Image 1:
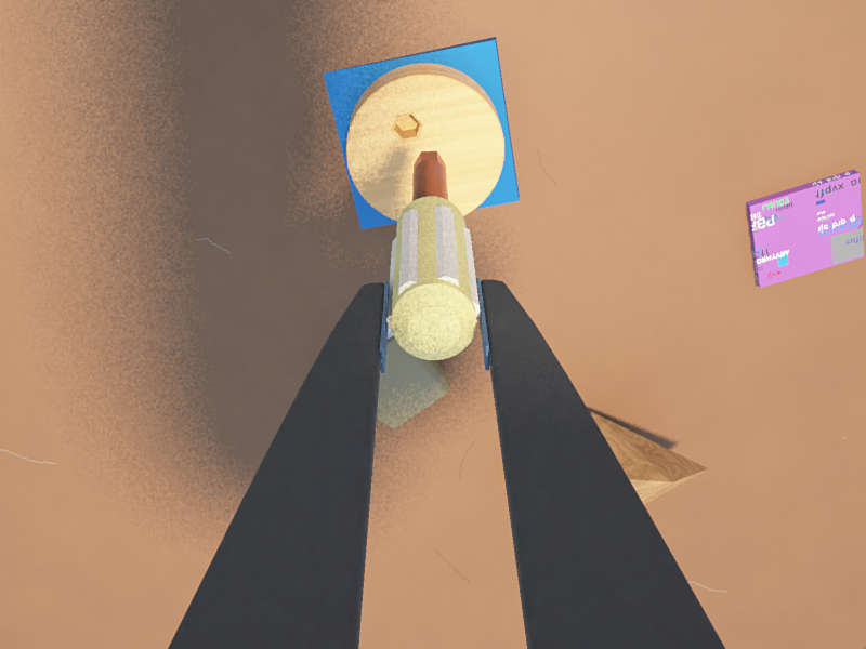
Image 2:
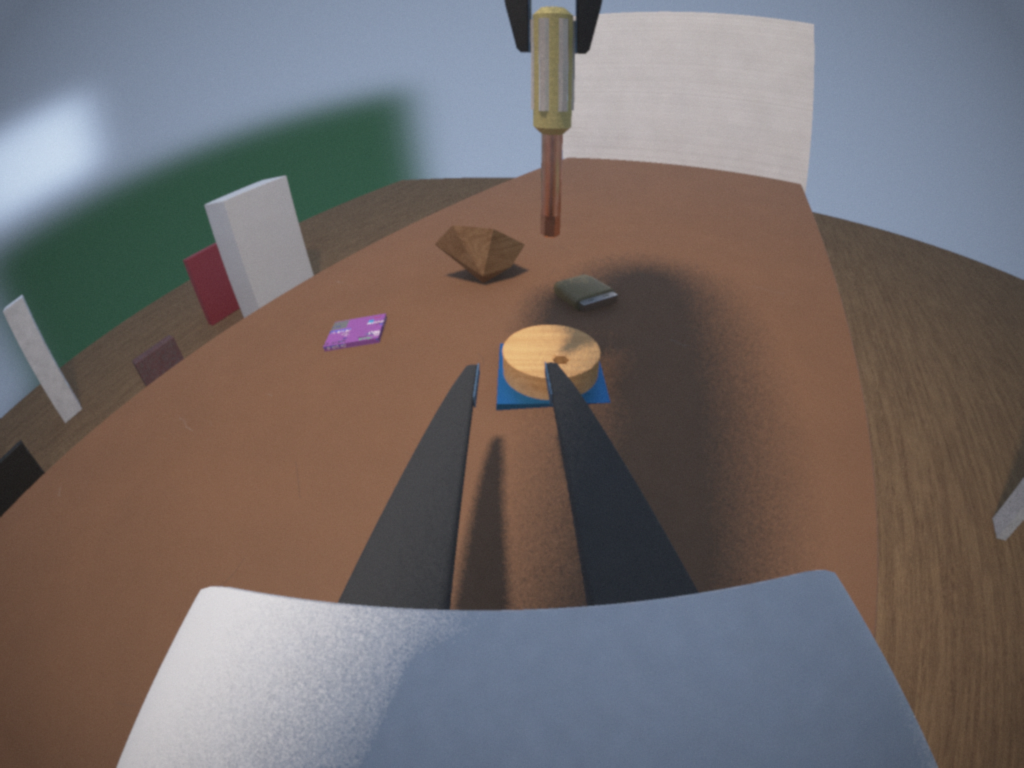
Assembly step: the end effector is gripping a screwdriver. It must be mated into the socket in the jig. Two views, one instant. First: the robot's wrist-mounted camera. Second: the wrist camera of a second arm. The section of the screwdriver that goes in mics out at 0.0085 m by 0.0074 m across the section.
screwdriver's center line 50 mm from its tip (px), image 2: x=552, y=121
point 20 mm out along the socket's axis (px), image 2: x=562, y=326
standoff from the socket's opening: 0.074 m
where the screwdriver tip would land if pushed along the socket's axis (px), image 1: x=424, y=86
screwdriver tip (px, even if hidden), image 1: x=429, y=164
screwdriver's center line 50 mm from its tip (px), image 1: x=431, y=232
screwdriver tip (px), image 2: x=550, y=234
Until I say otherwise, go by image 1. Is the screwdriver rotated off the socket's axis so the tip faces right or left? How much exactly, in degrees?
right, 1 deg
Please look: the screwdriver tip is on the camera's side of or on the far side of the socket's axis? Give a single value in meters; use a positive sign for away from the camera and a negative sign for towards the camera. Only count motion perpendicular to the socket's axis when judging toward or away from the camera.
-0.014
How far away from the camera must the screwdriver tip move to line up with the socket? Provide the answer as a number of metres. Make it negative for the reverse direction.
0.014
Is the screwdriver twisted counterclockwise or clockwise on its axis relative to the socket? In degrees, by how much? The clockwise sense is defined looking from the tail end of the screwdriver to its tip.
clockwise, 9 deg
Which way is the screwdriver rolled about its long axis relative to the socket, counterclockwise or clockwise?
clockwise
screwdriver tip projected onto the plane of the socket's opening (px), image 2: x=547, y=372
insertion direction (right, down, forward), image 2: [0.02, 0.80, 0.60]
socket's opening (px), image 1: x=407, y=127
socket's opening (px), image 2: x=561, y=358
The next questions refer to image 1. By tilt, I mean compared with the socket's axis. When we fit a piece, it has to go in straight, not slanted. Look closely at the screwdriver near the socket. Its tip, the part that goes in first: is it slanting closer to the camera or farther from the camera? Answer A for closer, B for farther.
B
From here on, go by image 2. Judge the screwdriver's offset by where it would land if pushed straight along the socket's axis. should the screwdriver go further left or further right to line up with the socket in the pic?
further right
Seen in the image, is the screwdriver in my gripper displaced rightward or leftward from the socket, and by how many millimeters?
Leftward, 7 mm
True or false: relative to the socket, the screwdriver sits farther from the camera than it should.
False
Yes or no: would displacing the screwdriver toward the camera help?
No
